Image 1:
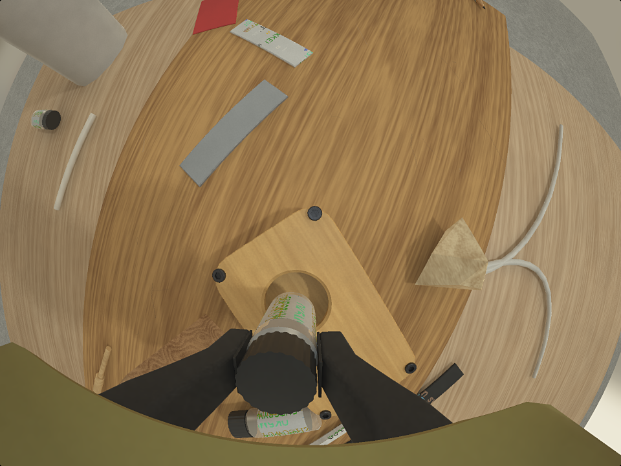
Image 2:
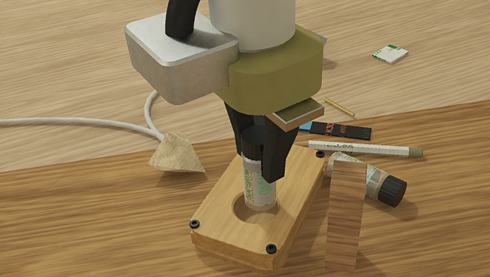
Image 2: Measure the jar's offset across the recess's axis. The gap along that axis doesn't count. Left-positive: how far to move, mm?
3.5 mm
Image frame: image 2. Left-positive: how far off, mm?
-3.5 mm
